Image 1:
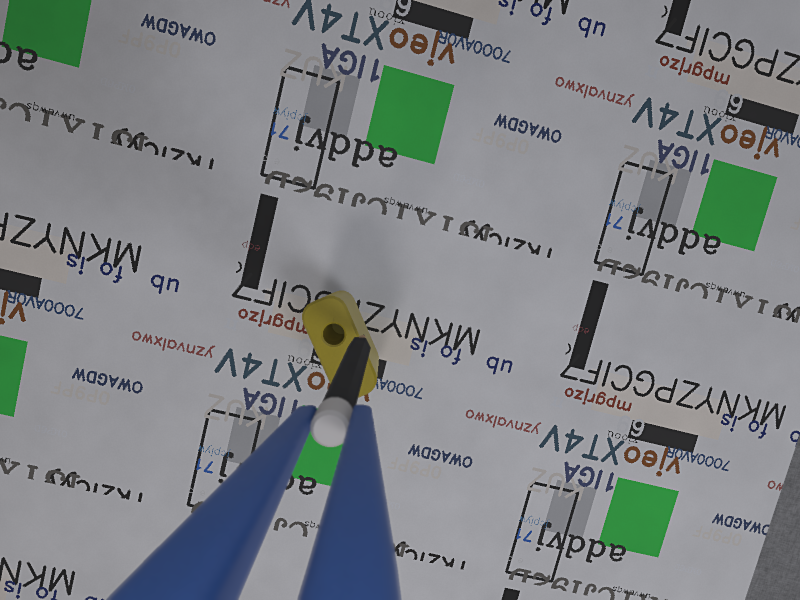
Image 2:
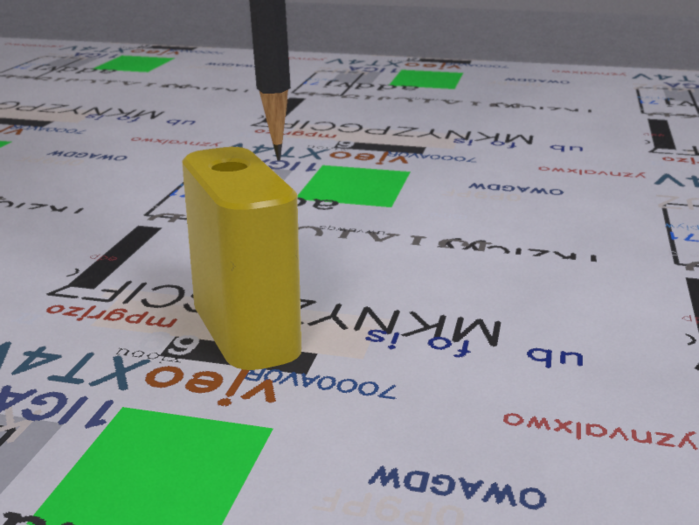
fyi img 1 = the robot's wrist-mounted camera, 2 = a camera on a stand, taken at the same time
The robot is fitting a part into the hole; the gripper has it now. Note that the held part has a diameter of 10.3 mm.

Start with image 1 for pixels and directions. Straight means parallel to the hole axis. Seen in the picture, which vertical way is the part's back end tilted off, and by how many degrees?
Down, 4°

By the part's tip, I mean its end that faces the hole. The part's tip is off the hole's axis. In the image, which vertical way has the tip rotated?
Up

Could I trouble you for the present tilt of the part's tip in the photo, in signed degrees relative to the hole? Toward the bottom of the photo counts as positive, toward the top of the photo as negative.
-4°

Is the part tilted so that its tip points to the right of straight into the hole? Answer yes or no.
yes

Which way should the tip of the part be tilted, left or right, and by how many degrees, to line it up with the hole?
Left, 2 degrees

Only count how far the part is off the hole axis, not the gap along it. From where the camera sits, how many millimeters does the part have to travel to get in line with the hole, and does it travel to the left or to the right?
15.5 mm, to the left

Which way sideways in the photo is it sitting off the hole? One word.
right

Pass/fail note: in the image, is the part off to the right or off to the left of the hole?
Off to the right
